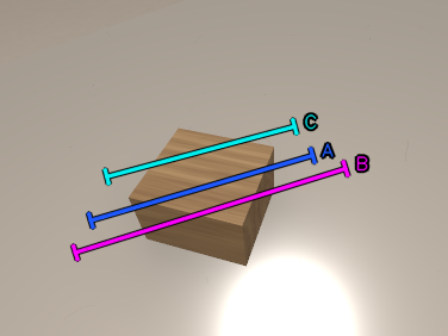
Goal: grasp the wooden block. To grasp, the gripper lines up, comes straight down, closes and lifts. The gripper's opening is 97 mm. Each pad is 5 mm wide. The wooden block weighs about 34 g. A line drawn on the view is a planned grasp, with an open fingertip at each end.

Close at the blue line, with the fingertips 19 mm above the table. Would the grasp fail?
No.
